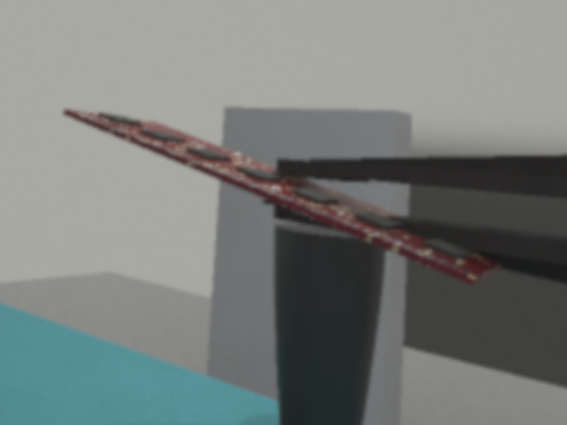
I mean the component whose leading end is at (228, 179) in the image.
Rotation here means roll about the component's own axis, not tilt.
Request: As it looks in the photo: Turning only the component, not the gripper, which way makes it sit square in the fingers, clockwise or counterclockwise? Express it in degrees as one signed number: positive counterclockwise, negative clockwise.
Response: +15
